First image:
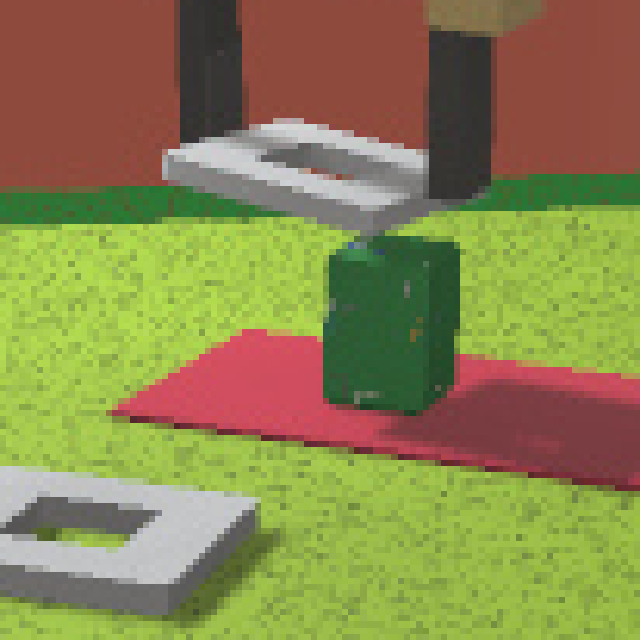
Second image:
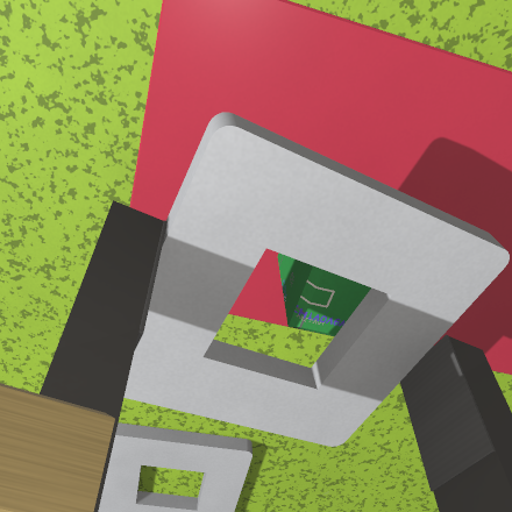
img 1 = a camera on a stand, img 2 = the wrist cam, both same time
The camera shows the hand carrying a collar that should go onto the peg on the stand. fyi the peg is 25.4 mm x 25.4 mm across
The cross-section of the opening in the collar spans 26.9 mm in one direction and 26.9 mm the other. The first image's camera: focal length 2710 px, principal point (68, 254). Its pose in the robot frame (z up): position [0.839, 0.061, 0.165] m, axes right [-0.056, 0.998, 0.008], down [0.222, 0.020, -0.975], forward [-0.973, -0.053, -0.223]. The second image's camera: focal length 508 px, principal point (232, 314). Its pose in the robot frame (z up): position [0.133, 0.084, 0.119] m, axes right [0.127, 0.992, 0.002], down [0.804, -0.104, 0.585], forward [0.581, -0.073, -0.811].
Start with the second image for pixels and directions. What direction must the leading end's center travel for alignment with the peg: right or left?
Right
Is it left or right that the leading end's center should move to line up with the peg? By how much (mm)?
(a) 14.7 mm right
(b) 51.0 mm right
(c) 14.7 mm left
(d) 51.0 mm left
a
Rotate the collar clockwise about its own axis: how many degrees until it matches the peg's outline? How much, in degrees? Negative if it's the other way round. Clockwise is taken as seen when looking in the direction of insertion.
-11
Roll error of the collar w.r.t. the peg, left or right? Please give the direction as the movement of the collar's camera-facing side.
Right
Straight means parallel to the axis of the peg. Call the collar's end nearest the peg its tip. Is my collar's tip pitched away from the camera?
No.
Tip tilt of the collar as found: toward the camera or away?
As found, the tip is tilted 4° toward the camera.
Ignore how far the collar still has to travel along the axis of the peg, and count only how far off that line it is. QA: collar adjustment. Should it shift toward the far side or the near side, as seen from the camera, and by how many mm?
Far side, 11.8 mm
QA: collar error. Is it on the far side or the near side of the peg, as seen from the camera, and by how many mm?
Near side, 11.8 mm
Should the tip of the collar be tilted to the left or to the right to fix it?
The tip should be tilted to the right.
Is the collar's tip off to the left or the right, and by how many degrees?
The left, 4°
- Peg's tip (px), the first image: (395, 244)
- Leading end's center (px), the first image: (325, 187)
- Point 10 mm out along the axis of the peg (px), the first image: (396, 203)
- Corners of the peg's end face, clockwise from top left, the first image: (337, 248), (367, 231), (451, 240), (423, 258)
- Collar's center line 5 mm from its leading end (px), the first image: (327, 167)
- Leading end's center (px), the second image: (288, 306)
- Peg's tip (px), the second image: (359, 300)
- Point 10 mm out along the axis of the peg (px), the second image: (368, 327)
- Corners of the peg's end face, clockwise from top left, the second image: (332, 250), (423, 272), (382, 344), (299, 327)
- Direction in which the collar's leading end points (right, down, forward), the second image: [-0.10, -0.62, 0.78]
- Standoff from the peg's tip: 11.9 mm
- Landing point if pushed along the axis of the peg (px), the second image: (283, 275)
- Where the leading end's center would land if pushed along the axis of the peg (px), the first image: (324, 235)
